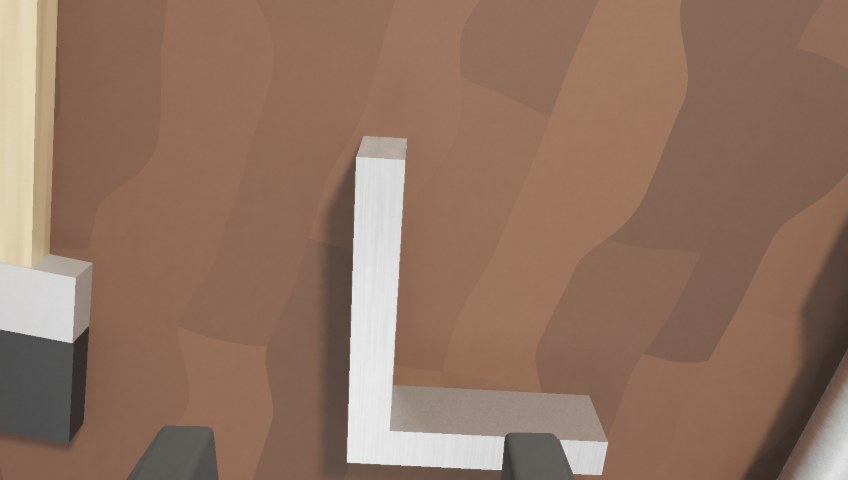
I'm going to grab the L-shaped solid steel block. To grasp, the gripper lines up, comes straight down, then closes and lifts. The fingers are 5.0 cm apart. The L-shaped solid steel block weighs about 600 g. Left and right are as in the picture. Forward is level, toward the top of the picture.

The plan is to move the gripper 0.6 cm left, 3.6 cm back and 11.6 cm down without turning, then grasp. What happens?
It's held firmly, and lifts cleanly.

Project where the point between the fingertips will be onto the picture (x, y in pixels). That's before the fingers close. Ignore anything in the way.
[374, 330]
